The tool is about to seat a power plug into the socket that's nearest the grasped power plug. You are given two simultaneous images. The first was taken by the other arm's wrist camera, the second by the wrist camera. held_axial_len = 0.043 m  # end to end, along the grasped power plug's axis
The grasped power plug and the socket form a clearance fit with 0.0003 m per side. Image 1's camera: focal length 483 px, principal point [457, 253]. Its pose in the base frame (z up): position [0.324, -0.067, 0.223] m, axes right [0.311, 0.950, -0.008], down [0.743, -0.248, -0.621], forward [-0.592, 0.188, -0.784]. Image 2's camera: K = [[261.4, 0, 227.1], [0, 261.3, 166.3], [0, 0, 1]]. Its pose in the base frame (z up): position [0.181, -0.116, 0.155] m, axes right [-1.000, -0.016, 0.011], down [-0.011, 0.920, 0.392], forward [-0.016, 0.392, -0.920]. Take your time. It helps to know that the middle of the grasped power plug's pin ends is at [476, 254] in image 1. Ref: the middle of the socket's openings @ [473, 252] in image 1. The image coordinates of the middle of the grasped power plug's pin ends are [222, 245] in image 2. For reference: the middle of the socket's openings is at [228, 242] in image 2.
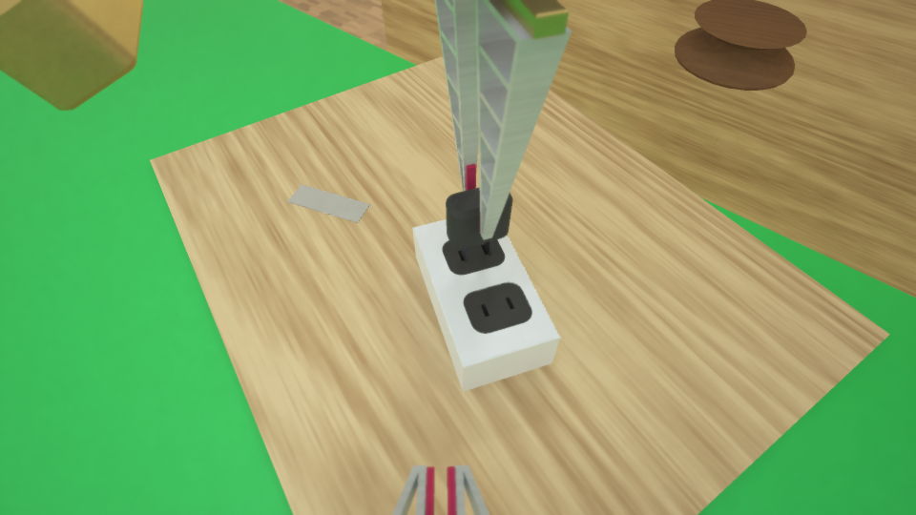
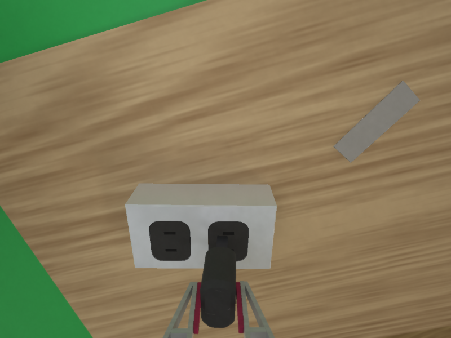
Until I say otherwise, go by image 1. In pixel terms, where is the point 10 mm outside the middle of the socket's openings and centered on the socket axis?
[473, 240]

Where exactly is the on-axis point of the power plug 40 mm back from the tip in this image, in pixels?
[479, 201]

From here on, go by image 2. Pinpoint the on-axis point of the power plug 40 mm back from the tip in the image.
[218, 303]

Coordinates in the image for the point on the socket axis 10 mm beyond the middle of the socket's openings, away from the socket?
[228, 253]

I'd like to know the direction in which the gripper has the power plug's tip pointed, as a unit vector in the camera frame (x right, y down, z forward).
[0.03, -0.39, 0.92]

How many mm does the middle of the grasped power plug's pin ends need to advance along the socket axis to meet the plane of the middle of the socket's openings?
2 mm

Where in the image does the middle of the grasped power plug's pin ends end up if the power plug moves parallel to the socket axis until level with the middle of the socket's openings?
[222, 242]

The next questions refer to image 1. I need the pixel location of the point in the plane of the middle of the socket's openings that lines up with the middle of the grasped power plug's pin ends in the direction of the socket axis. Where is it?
[476, 257]

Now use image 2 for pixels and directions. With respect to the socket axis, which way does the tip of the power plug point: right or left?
right

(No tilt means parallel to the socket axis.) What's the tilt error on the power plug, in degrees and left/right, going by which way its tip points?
3° right

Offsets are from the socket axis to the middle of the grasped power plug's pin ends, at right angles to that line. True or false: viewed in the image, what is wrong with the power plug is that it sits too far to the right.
False

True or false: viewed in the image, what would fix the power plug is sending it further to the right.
True

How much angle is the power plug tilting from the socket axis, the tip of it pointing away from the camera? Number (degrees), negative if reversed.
0

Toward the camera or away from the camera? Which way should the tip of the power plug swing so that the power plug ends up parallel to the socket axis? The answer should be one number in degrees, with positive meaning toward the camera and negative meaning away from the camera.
0

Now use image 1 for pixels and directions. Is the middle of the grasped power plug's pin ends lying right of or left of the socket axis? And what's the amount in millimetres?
right, 2 mm

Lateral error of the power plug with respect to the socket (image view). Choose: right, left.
Right

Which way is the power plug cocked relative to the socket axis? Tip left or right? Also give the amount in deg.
left, 1 degree
